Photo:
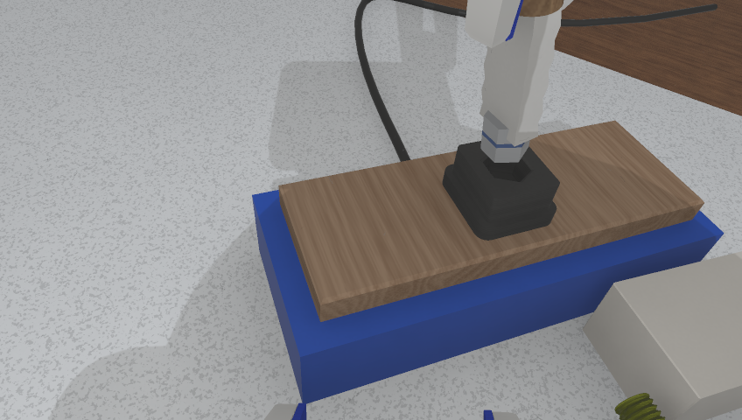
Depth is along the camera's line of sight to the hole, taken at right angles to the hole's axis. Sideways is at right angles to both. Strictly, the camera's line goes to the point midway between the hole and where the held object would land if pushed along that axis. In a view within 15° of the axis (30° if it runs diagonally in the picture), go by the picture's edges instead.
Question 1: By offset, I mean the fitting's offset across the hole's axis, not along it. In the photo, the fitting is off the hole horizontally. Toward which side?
The left side
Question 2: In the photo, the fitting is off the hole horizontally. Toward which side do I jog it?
The right side
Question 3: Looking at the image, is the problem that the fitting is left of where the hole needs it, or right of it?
It's left of it.
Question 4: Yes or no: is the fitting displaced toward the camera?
Yes
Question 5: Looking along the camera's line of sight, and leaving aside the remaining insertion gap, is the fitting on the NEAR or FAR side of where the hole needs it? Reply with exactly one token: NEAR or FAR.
NEAR
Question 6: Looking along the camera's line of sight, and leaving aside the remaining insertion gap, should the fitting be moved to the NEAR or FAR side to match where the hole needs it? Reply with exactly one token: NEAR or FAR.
FAR
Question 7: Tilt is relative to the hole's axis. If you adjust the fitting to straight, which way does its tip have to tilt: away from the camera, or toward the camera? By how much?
Toward the camera, 6 degrees
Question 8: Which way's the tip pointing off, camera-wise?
Away from the camera.
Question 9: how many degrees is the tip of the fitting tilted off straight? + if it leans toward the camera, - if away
-6°
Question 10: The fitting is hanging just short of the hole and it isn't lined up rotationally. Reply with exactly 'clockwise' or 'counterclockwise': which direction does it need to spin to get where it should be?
clockwise
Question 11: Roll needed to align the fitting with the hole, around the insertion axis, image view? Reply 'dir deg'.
cw 6
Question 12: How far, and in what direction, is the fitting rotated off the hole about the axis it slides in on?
6 degrees counterclockwise
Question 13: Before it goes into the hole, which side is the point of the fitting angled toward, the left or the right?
It's angled toward the right.
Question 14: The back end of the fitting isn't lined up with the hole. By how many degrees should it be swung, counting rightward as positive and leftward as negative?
+7°
